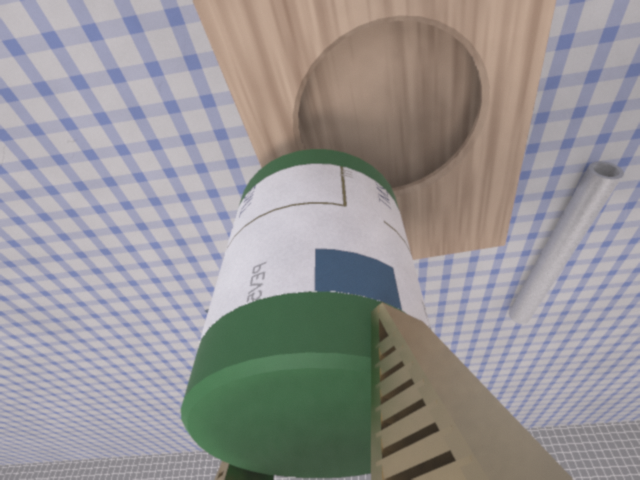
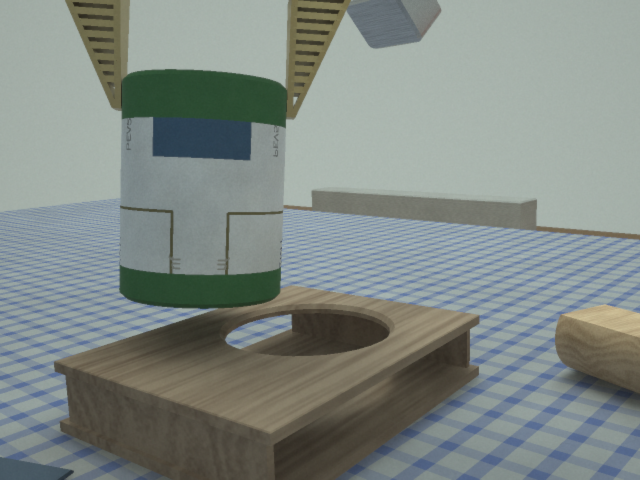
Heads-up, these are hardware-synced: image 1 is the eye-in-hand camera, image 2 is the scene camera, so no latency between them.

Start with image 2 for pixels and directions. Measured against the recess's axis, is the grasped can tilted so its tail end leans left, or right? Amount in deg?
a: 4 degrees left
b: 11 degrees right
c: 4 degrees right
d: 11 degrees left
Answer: c
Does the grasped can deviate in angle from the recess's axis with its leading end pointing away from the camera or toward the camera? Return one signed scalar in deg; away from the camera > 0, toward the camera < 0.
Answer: -5
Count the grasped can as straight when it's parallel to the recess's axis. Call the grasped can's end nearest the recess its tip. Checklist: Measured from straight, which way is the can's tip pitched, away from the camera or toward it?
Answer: The tip is pitched 5° toward the camera.
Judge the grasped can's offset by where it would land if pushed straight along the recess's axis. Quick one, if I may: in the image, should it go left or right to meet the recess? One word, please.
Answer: right
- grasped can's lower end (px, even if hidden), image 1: (318, 218)
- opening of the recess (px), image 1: (389, 124)
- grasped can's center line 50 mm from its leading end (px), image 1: (317, 314)
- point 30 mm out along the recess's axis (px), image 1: (402, 172)
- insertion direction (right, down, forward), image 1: [-0.02, -0.73, 0.68]
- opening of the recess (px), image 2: (307, 326)
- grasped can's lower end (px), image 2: (201, 294)
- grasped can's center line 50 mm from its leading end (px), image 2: (204, 173)
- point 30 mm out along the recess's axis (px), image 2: (305, 256)
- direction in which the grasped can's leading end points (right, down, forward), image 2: [-0.04, 1.00, 0.09]
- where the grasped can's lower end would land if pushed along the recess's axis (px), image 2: (203, 330)
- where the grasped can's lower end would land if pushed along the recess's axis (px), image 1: (317, 195)
